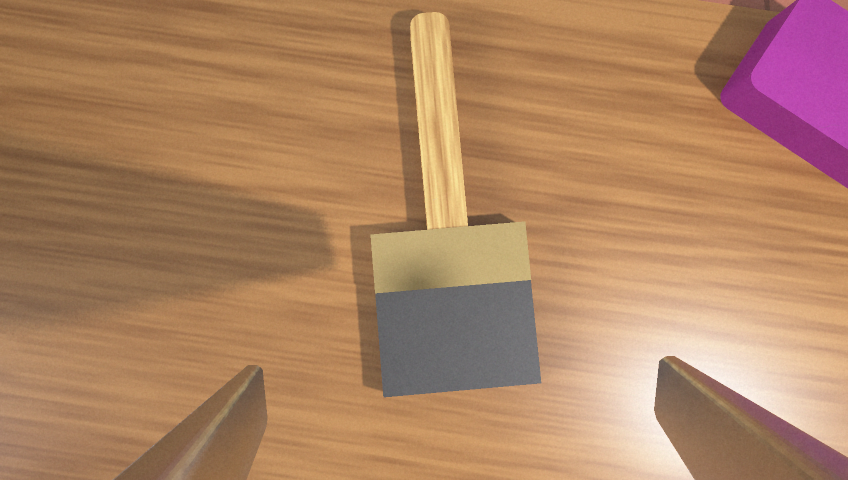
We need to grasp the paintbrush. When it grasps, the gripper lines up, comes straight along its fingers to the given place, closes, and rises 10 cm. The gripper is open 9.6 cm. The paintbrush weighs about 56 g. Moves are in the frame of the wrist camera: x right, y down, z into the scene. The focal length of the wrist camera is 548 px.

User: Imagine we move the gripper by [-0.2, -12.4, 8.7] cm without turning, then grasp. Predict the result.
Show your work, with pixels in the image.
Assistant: Open fingertips: [322, 26] and [560, 22]
Their height above the table: 4.2 cm
Way in: clear.
Between the pads: nothing. They close 2.8 cm short of it.
Answer: The fingers miss it, and close on air.

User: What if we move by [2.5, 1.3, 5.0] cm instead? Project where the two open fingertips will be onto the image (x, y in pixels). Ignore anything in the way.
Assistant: [381, 390] and [667, 384]

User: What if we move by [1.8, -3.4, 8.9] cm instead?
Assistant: [372, 248] and [607, 244]
